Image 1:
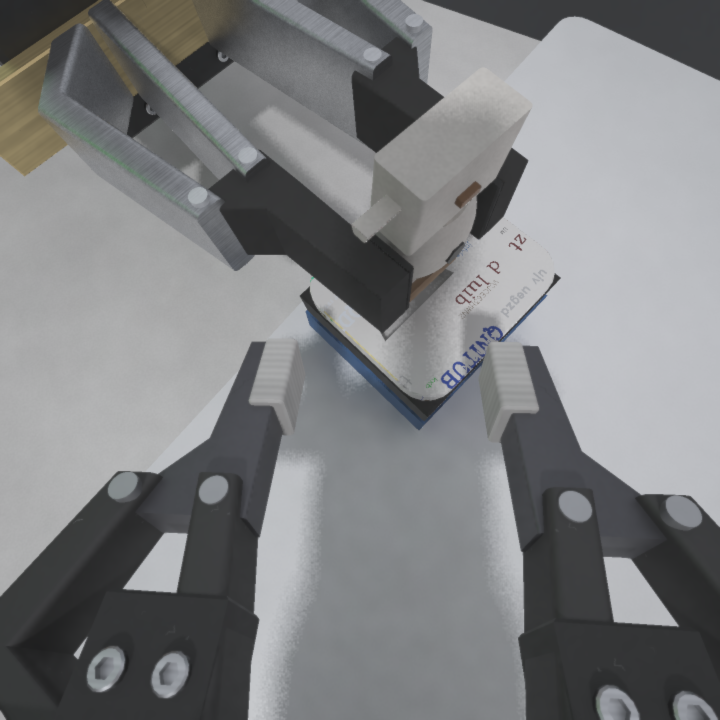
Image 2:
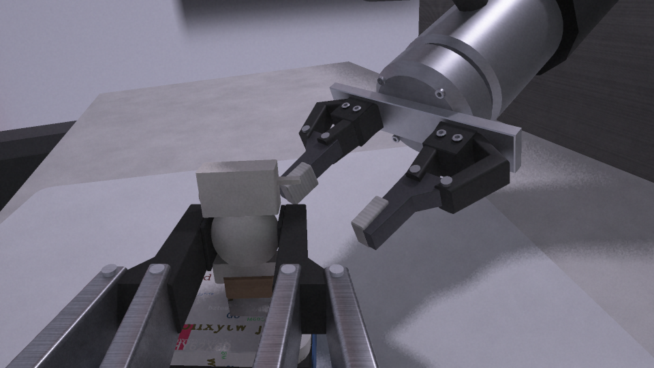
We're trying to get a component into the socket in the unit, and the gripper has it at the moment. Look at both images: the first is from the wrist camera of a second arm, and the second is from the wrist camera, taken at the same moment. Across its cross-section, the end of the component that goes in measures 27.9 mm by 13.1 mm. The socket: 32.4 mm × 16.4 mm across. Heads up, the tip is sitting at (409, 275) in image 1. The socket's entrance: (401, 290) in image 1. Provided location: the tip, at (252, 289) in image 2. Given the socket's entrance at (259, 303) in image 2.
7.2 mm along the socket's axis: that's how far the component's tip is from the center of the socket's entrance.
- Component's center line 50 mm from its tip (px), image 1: (447, 155)
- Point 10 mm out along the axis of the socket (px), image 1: (402, 276)
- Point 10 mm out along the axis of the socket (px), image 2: (258, 284)
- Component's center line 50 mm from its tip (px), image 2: (239, 180)
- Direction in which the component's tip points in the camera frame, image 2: [0.05, 0.93, 0.37]
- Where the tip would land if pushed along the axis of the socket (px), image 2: (253, 302)
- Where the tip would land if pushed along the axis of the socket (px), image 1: (408, 285)

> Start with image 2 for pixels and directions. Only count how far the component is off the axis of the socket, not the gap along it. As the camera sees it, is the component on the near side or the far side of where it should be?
the far side

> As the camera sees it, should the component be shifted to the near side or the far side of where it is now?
the near side

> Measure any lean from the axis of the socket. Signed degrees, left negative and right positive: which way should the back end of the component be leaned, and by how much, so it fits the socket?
+4°

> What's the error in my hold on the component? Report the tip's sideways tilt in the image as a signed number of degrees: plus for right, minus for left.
4°

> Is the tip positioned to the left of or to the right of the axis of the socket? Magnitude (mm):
Left, 2.6 mm

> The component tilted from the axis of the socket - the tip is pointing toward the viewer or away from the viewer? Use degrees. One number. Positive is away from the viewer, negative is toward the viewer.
-5

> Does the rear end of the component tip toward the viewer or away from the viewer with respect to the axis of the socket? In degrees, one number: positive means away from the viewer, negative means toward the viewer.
5
